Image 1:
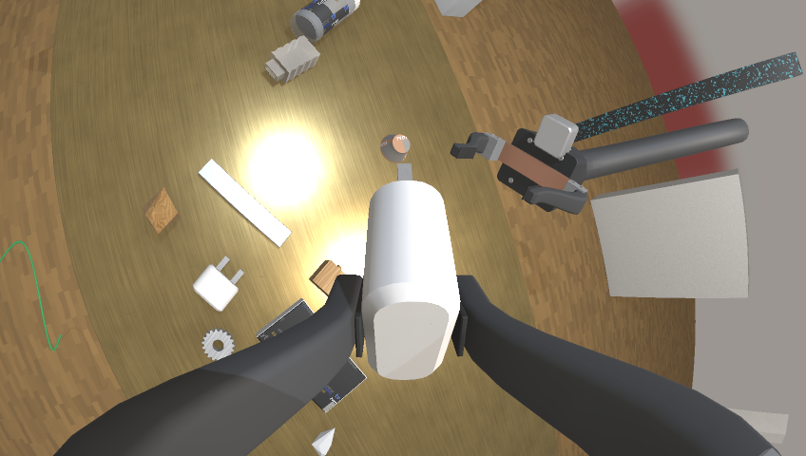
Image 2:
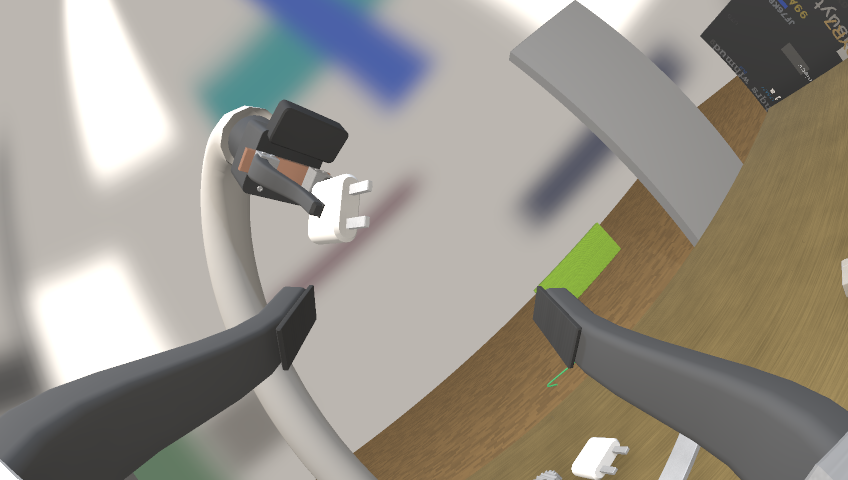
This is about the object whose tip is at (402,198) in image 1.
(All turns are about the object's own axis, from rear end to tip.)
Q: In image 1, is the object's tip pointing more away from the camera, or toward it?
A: Away

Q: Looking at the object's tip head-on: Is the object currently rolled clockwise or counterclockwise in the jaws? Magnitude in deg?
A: 0.0 deg

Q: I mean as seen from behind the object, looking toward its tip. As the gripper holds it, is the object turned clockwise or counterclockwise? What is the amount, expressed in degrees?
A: 0.0 deg
